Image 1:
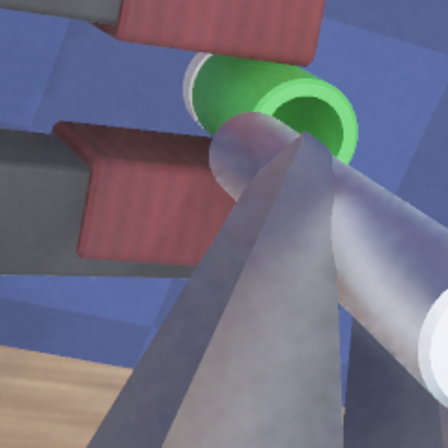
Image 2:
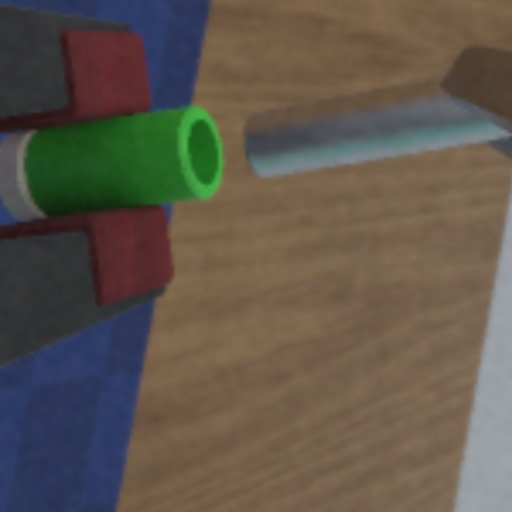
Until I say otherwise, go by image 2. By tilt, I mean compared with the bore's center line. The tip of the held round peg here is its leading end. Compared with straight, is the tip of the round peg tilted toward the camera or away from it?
The tip is tilted 3° away from the camera.

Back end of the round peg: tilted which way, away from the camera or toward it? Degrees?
Toward the camera, 3°

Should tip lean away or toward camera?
toward

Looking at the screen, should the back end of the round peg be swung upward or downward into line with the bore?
downward

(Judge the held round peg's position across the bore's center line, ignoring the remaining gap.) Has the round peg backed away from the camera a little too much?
No
